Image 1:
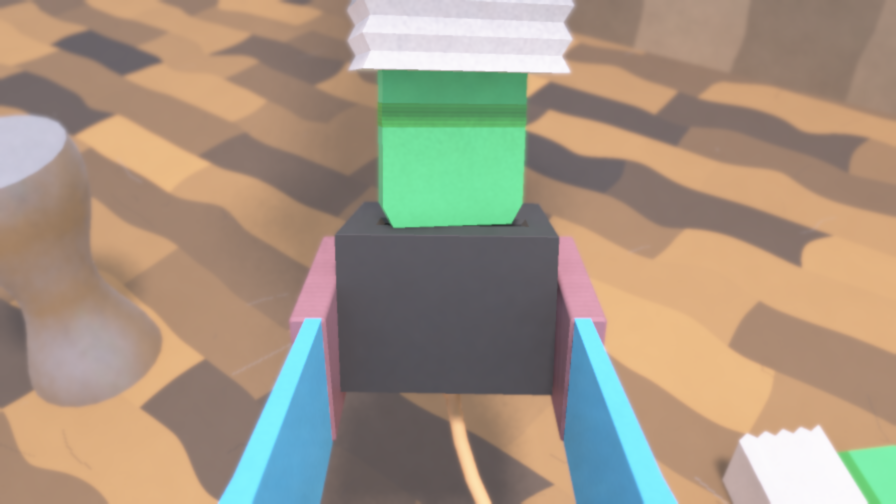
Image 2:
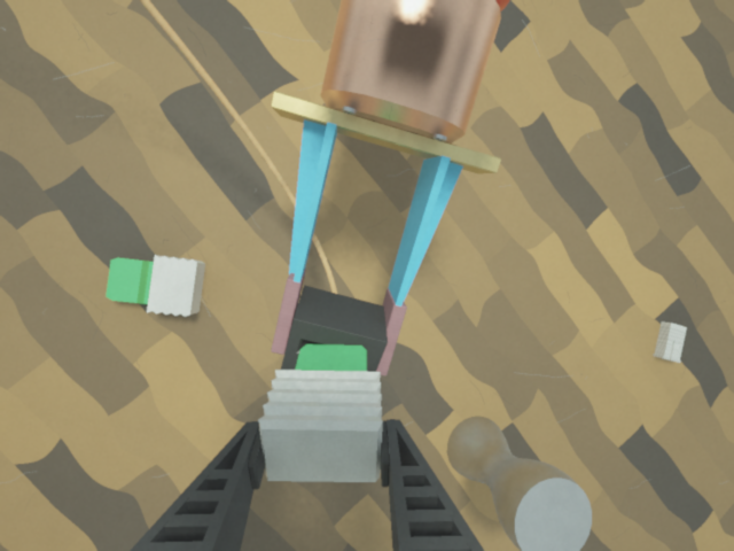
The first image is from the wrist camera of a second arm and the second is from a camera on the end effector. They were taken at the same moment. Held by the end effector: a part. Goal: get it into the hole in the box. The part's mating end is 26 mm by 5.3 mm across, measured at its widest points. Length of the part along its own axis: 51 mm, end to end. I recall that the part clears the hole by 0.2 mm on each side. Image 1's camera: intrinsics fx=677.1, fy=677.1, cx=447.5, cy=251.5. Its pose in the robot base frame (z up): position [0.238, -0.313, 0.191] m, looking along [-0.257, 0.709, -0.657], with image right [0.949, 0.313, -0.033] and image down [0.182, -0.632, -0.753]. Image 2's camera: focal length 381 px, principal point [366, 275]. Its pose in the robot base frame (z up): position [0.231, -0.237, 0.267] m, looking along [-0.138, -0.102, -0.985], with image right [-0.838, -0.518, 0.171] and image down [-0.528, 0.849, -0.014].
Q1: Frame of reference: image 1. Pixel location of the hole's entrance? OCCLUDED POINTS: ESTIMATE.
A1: [452, 222]
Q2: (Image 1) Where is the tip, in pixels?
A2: [450, 223]
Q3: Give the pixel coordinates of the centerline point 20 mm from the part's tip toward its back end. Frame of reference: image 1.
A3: [452, 113]
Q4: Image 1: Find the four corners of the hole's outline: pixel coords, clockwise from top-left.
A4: [385, 218], [521, 219], [523, 225], [381, 224]
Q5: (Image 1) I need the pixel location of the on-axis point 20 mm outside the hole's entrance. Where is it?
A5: [453, 114]
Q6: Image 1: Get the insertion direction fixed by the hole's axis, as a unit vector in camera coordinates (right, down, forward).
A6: [-0.01, 0.97, 0.24]
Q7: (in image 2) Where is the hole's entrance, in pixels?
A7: [332, 353]
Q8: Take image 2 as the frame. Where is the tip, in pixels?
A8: [334, 349]
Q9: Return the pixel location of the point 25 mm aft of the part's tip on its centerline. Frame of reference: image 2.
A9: [328, 392]
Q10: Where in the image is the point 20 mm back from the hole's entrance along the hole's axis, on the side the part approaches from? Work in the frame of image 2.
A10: [328, 387]
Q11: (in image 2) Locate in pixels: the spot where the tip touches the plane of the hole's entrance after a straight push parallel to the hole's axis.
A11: [334, 349]
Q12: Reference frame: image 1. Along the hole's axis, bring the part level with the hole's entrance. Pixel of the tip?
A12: [450, 224]
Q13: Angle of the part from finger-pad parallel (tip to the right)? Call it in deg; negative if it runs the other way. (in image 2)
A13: 1
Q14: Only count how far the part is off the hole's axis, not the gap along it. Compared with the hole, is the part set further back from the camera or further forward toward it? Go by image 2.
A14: Further forward
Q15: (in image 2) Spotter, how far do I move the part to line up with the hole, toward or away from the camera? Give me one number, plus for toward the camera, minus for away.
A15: -2 mm
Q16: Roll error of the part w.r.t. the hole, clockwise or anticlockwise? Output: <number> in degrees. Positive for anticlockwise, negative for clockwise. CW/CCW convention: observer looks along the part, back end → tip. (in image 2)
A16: 16
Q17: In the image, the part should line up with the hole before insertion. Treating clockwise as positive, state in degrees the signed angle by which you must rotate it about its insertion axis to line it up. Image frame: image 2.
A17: +16°
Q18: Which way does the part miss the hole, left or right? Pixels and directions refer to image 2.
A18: right
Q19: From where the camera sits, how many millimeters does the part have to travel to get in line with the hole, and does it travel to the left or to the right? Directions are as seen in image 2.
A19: 1 mm, to the left
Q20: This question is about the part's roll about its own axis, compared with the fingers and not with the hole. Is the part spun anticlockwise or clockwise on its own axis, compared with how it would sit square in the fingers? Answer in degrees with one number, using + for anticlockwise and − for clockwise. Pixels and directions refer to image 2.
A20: -2
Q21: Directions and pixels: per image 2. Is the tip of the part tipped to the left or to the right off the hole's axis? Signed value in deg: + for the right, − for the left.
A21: 1
